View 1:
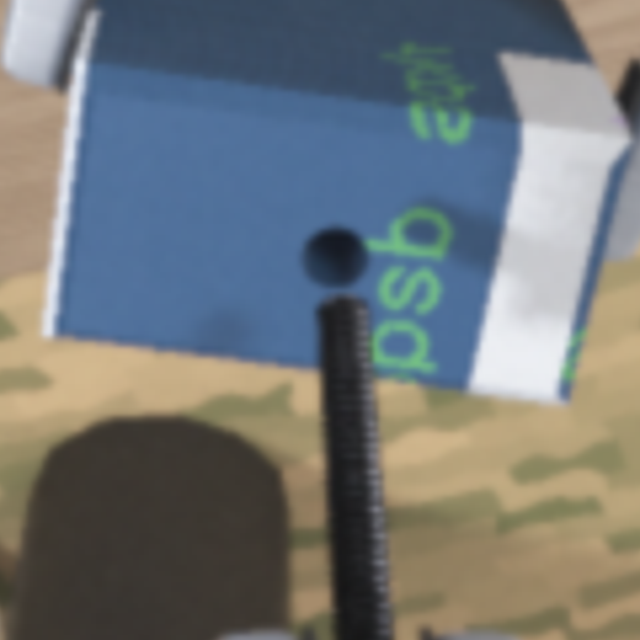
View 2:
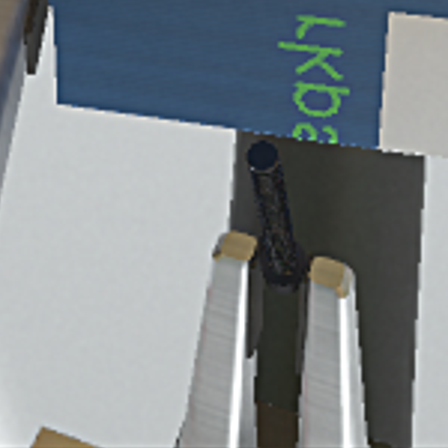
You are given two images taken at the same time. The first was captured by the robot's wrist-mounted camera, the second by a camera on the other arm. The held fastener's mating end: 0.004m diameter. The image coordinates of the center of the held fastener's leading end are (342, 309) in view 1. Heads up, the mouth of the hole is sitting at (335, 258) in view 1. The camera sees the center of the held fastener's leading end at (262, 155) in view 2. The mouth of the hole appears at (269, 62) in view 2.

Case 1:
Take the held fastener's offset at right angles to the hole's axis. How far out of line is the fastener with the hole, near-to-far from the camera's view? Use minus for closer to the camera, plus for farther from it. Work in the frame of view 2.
-1.6 mm

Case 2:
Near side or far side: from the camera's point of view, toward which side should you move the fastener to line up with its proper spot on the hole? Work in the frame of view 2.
Far side

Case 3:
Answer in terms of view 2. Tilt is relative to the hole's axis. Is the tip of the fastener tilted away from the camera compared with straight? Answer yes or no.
no

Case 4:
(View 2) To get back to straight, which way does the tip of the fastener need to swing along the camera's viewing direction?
Away from the camera

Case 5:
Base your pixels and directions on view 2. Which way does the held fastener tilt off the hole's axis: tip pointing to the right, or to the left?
left
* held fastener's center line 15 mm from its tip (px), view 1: (353, 480)
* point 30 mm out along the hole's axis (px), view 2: (262, 260)
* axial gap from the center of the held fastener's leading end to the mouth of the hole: 11.9 mm
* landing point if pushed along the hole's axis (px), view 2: (265, 72)
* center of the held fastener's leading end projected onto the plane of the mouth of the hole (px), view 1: (336, 239)
